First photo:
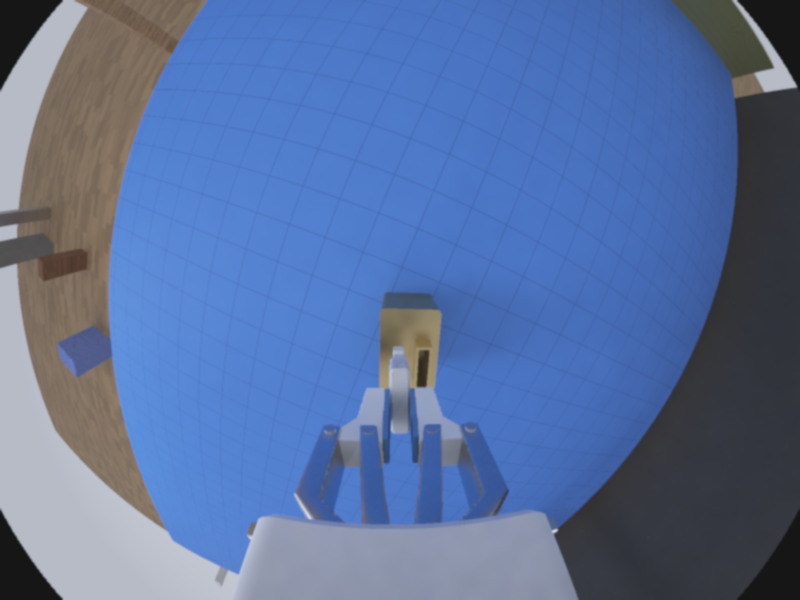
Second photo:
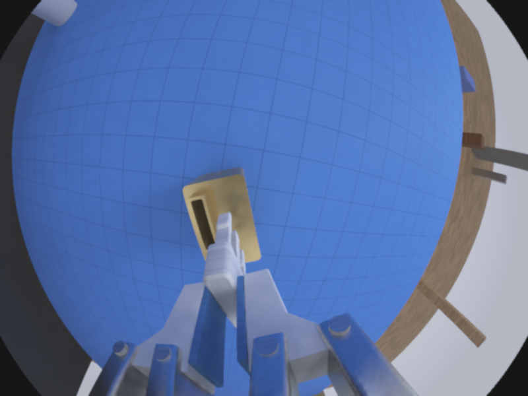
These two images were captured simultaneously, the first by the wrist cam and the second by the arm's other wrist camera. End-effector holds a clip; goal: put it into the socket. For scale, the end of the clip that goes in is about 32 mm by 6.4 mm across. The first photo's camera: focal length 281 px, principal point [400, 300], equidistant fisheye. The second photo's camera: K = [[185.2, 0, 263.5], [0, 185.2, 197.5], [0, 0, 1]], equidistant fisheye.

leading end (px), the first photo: [398, 368]
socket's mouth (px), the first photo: [422, 371]
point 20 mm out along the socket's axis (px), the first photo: [425, 387]
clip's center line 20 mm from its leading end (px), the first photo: [399, 380]
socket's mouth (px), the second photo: [203, 226]
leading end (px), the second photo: [231, 235]
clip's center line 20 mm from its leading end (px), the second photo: [231, 258]
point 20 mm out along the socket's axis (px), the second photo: [196, 242]
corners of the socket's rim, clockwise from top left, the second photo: [190, 201], [202, 198], [216, 248], [206, 250]
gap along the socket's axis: 6.7 mm
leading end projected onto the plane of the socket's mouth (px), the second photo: [232, 230]
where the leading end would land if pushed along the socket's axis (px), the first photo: [398, 363]
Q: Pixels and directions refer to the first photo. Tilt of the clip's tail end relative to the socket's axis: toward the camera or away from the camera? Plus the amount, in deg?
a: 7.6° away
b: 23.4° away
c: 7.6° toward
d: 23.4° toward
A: c
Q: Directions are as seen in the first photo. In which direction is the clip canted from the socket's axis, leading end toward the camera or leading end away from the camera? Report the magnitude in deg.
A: away, 7.6°
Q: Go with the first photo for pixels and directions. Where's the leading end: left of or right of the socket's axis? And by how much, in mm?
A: left, 15.2 mm
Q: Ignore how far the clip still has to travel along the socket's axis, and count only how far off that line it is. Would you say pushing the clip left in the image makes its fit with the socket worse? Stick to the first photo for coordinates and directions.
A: Yes
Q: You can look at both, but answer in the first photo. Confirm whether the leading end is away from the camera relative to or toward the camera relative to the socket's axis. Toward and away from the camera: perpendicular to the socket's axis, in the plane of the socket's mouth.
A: toward
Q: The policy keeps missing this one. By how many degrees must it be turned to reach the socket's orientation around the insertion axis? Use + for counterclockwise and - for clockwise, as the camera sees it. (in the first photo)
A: -2.7°
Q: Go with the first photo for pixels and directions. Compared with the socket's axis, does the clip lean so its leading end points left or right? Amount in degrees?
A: left, 1.0°
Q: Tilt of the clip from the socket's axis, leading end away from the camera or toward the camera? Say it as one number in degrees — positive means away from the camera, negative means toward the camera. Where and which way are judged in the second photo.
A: -6.7
